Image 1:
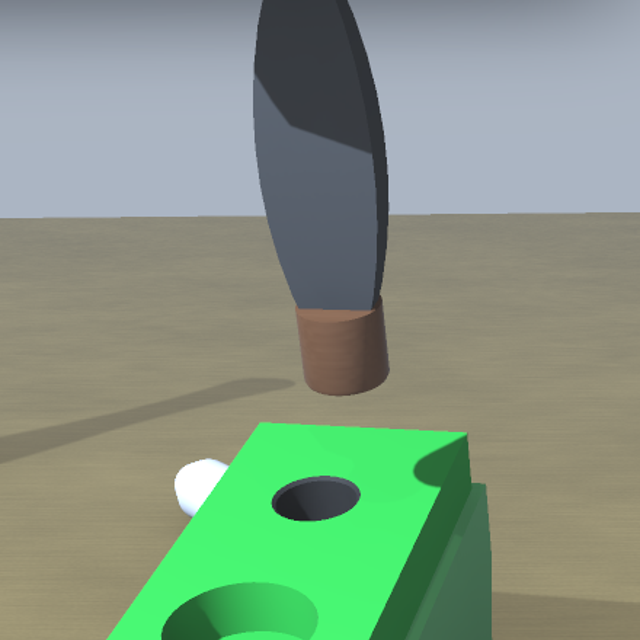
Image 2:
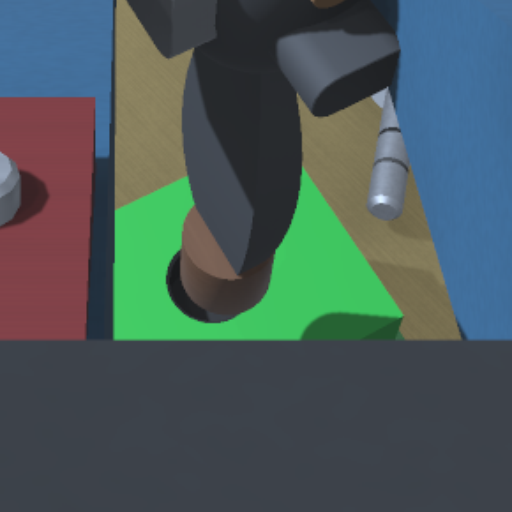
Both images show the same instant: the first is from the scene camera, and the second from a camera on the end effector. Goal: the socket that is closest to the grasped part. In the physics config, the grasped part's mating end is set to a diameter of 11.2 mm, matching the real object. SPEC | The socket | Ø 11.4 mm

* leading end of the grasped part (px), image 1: (347, 377)
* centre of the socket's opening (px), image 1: (315, 498)
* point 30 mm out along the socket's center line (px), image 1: (291, 300)
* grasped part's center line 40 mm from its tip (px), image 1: (312, 81)
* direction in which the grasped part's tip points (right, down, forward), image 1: [0.10, 0.91, 0.40]
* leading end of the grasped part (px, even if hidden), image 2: (225, 273)
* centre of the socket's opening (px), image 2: (210, 280)
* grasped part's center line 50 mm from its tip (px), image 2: (250, 47)
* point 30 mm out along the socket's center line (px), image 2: (222, 174)
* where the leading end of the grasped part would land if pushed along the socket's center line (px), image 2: (216, 340)
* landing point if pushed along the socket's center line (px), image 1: (362, 514)
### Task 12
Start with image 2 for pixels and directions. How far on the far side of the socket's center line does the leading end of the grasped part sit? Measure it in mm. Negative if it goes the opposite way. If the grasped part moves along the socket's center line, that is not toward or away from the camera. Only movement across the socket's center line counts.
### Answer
-8.4
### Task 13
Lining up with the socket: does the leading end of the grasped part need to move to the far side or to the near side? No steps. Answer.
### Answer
far side
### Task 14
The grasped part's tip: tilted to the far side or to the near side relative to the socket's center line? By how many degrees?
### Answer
0 degrees
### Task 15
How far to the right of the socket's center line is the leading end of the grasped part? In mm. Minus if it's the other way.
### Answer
1.8
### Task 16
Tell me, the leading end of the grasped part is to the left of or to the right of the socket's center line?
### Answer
right
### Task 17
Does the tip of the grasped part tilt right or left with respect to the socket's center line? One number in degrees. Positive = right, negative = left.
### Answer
0
